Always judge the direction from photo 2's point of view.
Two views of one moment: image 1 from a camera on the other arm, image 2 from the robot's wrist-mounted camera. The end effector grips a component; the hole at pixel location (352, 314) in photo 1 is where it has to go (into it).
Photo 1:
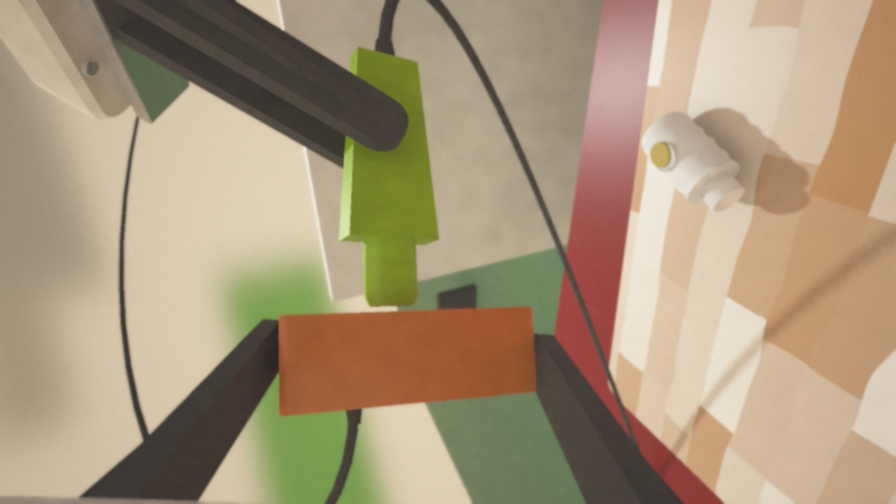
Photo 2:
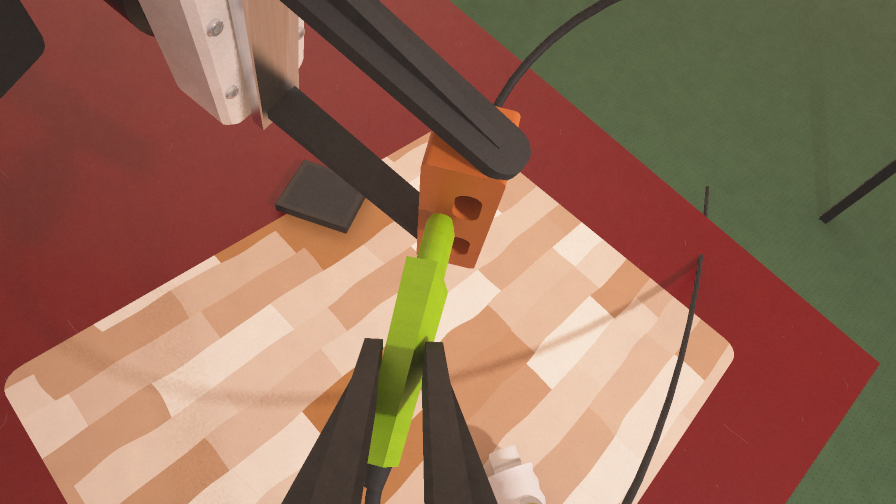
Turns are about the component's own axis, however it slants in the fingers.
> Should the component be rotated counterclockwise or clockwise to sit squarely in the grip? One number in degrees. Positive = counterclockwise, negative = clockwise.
-12
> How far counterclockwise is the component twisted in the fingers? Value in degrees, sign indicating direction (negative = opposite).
12
